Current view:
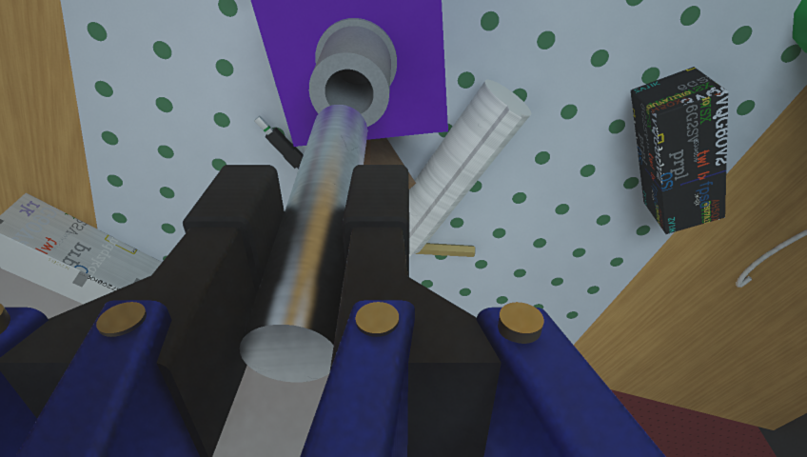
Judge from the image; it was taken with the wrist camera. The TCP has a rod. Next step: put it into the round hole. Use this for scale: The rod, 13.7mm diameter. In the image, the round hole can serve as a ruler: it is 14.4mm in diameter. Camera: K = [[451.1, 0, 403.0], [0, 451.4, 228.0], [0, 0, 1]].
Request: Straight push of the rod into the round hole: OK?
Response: Yes. It's lined up and straight, so guide it straight in.
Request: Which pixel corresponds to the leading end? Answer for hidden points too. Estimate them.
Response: (341, 129)
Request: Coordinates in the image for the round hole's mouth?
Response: (349, 93)
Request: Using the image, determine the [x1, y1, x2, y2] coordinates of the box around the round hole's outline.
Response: [324, 69, 373, 116]
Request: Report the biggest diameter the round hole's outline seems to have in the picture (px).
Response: 50 px
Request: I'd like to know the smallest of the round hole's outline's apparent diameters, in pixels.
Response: 45 px
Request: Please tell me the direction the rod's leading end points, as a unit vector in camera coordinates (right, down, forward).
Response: [0.00, -0.64, 0.77]
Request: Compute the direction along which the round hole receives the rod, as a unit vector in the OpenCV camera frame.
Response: [0.00, -0.64, 0.77]
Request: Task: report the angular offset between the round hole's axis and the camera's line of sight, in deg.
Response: 24 degrees
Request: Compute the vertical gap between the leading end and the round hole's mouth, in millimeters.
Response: 23.0 mm
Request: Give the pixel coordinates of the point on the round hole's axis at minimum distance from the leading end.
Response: (341, 129)
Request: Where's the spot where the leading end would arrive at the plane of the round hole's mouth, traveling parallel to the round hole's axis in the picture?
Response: (349, 93)
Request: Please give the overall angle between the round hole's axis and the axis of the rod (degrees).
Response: 0 degrees
